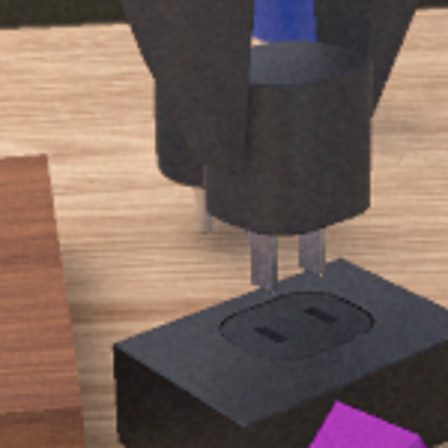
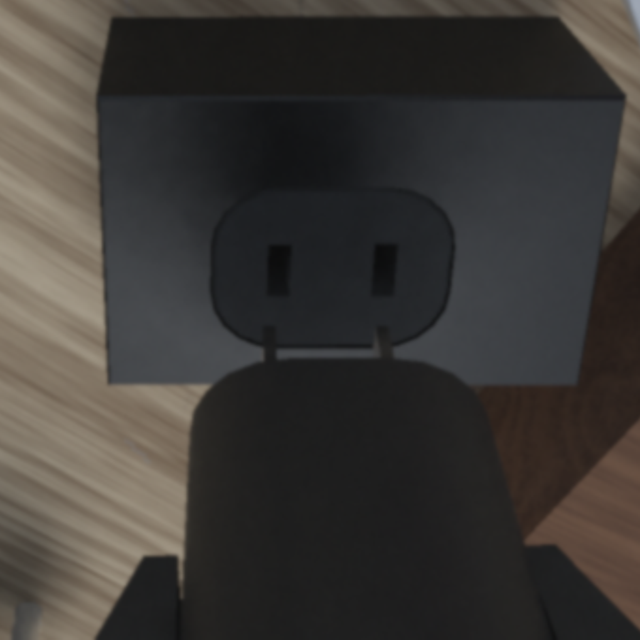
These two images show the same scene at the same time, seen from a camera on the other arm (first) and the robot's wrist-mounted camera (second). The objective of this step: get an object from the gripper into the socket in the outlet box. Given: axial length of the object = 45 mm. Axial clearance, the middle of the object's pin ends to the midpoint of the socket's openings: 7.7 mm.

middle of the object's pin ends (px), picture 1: (288, 280)
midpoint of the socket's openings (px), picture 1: (296, 324)
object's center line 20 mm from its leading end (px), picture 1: (287, 184)
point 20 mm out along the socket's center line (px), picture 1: (296, 232)
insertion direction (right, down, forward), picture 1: [0.08, 0.90, 0.43]
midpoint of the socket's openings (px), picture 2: (331, 270)
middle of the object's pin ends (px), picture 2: (324, 344)
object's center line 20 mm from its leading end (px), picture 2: (341, 499)
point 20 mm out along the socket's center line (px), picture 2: (357, 395)
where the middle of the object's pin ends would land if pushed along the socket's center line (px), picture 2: (316, 299)
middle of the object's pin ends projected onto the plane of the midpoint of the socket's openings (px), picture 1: (288, 314)
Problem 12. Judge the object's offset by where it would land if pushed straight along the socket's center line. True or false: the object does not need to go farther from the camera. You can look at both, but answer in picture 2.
True
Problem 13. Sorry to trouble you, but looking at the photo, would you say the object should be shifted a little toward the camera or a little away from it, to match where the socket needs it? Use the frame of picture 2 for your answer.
toward
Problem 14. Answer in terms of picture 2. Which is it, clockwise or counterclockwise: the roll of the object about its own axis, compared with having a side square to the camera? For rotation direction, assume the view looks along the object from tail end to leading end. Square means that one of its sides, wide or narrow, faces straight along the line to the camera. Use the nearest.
clockwise
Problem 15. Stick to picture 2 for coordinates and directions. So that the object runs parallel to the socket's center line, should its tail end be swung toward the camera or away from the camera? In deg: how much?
3° toward
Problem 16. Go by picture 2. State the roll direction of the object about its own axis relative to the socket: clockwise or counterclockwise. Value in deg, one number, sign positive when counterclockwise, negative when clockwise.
2
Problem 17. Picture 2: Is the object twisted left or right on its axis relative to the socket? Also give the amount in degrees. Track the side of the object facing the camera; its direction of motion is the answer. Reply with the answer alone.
2° left
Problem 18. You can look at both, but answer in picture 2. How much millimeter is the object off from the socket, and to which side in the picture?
2.4 mm to the left
